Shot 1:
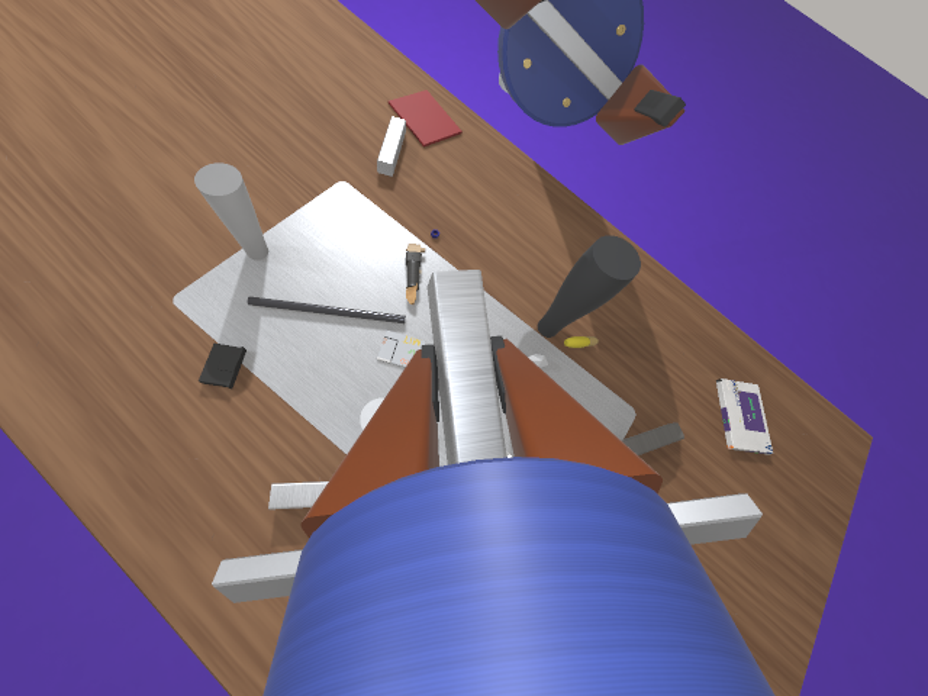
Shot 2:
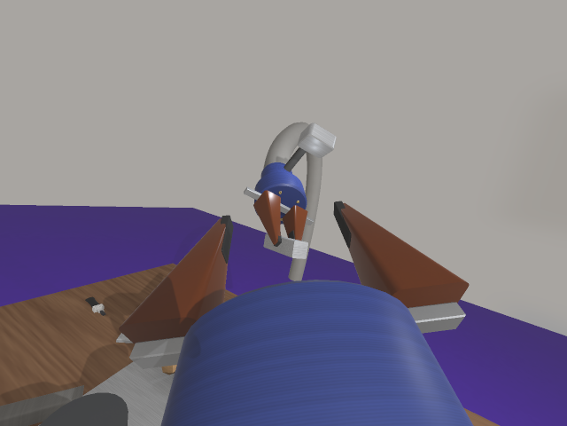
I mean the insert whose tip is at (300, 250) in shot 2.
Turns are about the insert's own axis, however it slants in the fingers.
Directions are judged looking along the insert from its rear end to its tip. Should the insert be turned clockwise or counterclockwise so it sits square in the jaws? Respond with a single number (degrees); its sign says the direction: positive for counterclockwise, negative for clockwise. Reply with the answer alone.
14
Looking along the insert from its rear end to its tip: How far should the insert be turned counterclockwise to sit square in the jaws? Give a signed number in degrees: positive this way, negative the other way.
14
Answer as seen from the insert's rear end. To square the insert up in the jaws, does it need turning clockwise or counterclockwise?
counterclockwise
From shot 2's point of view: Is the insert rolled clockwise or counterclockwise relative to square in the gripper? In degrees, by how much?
counterclockwise, 14°
